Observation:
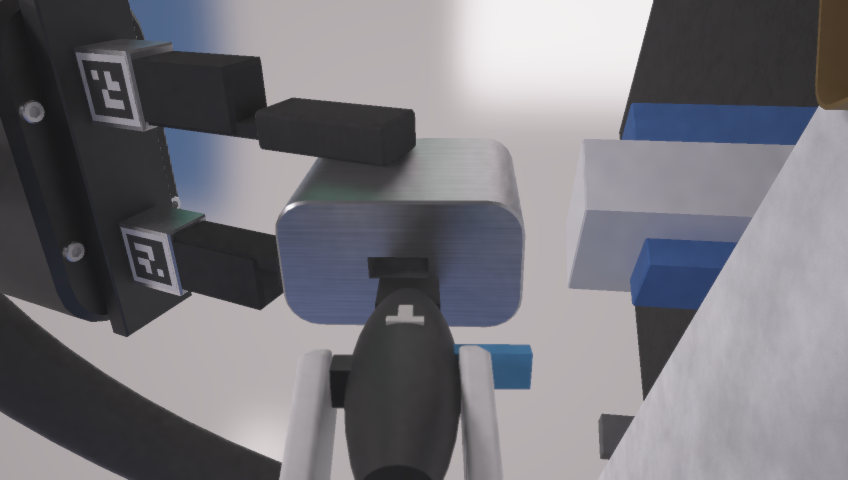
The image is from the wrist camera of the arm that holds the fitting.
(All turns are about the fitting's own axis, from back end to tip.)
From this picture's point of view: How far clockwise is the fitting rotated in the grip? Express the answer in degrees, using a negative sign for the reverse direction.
2

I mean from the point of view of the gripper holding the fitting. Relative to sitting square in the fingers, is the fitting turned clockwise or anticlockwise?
Clockwise

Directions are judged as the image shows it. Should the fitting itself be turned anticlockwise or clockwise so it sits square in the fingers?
Anticlockwise
